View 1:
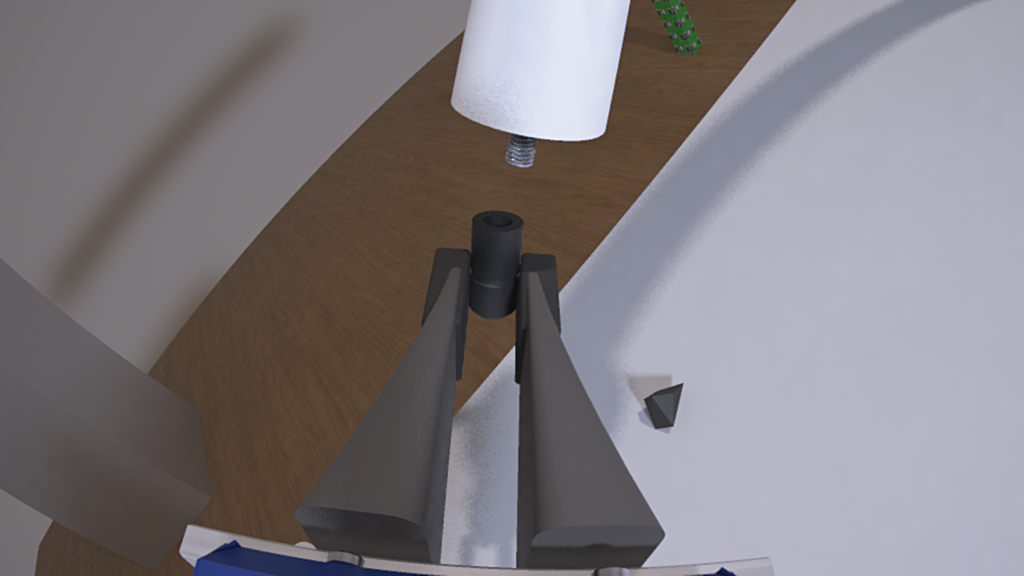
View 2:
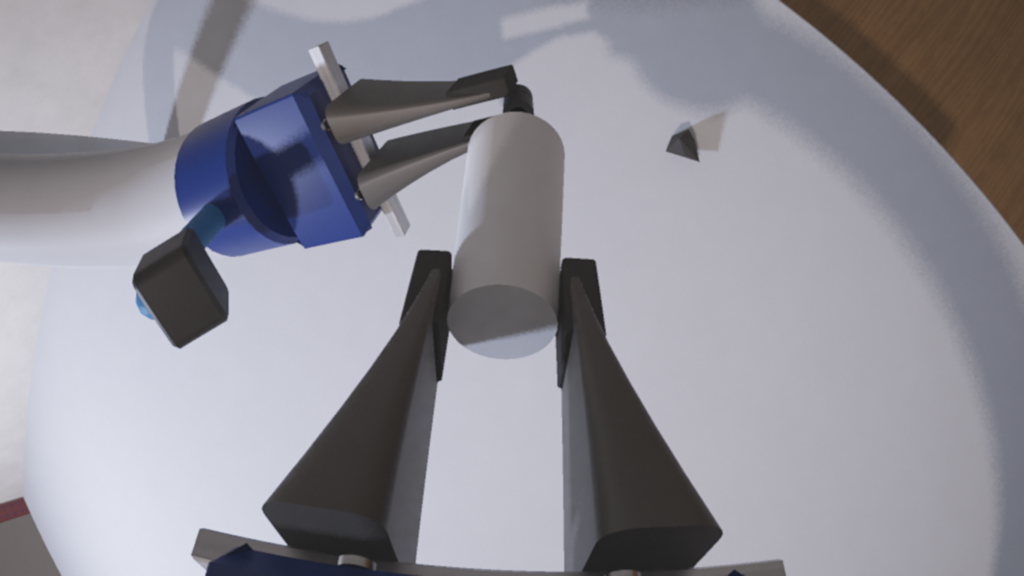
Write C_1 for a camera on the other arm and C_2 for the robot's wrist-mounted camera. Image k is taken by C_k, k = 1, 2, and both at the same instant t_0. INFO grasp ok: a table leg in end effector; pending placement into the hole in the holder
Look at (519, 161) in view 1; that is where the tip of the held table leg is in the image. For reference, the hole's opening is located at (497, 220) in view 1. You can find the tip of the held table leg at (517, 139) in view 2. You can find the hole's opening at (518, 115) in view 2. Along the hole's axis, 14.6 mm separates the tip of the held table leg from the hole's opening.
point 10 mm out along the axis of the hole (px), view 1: (500, 178)
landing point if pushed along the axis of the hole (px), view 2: (517, 125)
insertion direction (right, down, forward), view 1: [-0.07, 0.85, 0.52]
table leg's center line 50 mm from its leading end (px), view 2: (510, 227)
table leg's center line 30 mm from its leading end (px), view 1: (546, 21)

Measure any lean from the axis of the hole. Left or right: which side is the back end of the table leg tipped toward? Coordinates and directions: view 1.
Right

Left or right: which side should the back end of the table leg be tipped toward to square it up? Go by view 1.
Left
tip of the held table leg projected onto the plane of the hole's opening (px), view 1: (514, 224)
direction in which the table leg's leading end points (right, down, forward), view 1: [-0.17, 0.80, 0.57]

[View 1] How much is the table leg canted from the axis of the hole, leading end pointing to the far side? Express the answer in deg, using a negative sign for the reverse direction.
4

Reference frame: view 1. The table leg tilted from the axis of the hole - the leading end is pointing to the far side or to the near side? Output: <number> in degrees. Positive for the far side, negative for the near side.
4

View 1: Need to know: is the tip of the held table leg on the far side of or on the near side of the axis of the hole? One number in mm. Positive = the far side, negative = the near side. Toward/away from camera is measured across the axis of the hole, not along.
-1

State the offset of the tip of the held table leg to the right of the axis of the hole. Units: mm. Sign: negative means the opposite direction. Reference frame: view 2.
0
